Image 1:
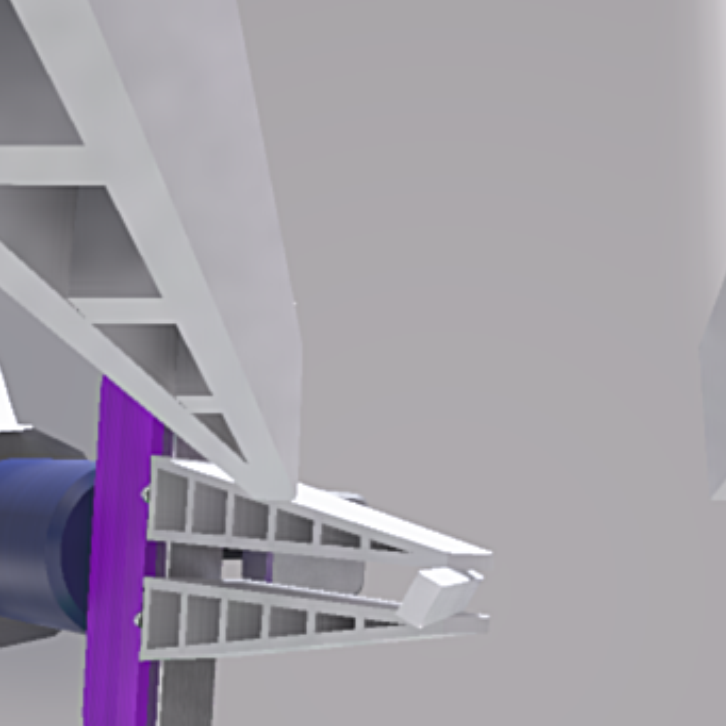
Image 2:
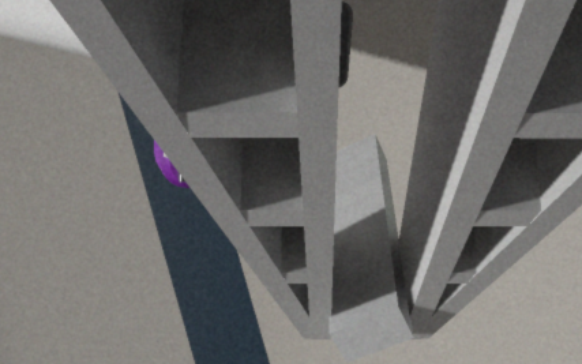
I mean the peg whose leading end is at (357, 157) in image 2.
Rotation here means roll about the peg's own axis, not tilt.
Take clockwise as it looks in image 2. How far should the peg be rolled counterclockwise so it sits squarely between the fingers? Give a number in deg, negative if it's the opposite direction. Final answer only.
-26

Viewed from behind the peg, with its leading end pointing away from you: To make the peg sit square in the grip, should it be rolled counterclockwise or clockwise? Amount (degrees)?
26° clockwise

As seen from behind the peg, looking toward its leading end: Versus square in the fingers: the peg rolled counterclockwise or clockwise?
counterclockwise

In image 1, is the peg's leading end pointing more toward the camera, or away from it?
toward

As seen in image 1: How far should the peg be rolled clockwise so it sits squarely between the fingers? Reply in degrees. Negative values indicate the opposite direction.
-26
